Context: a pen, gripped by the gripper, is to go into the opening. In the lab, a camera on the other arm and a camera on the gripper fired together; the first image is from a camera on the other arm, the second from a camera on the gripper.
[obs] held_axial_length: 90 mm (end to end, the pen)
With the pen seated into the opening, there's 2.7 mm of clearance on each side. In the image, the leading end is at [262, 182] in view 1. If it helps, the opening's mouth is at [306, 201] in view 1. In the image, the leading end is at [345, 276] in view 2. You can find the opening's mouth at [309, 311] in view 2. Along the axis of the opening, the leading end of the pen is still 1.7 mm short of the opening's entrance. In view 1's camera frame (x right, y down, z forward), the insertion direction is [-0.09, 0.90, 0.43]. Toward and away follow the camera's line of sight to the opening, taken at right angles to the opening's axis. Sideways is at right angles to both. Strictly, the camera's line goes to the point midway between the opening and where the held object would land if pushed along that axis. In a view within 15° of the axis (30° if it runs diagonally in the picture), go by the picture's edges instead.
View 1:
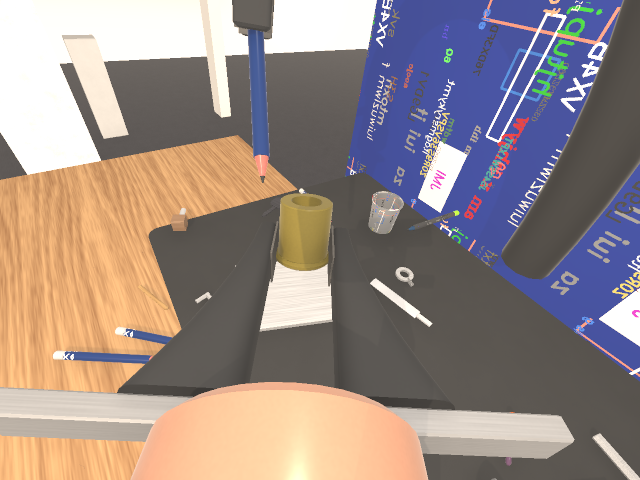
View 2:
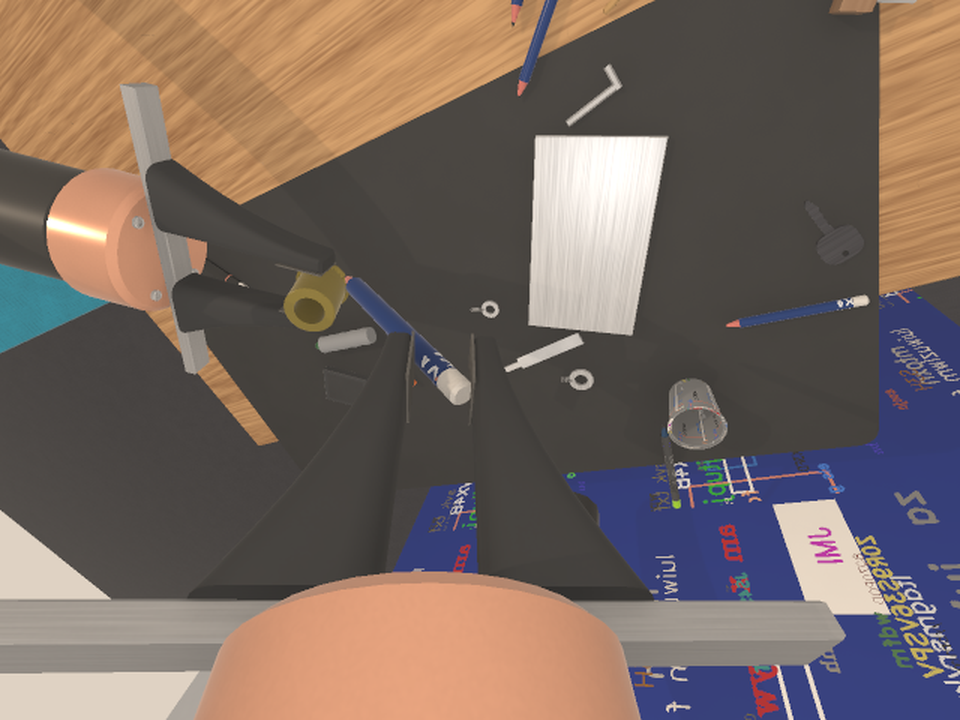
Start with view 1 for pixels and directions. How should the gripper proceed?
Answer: Swing the pen's back end 5° right and 30° to the near side, pivoting on its leading end. Move the pen 18 mm right and 16 mm to the near side. Then slide it straight in.
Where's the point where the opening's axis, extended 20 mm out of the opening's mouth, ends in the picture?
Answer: [311, 148]
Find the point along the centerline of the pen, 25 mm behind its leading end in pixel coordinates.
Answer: [260, 126]
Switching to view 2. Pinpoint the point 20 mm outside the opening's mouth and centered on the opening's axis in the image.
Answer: [295, 337]
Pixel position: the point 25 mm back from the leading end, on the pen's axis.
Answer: [369, 300]
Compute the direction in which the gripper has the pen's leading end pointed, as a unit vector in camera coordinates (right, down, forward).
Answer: [-0.54, -0.47, 0.70]
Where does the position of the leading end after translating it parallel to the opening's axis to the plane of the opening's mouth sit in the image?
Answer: [346, 274]
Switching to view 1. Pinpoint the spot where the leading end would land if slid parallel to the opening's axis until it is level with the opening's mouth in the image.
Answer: [262, 186]
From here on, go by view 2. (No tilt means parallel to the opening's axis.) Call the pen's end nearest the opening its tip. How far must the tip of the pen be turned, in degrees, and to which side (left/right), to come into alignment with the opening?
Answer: 24 degrees, right
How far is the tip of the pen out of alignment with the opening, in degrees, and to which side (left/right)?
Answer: 24 degrees, left
